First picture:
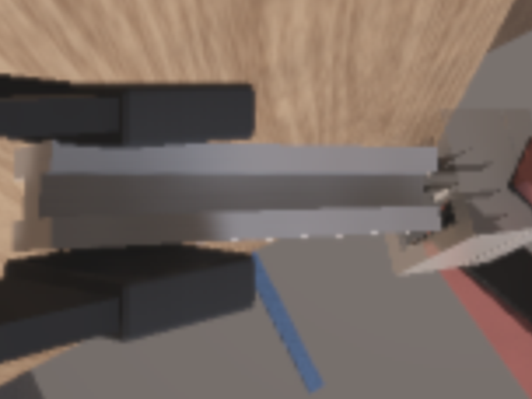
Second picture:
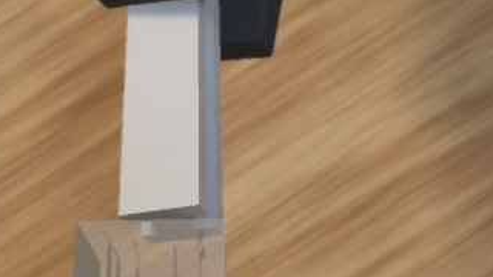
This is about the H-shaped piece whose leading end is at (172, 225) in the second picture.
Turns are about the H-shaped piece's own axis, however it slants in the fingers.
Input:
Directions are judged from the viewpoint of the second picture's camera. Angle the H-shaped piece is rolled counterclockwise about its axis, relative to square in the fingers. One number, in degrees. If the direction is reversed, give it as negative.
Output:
-8.7
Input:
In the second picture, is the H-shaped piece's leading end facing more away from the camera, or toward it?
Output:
Toward
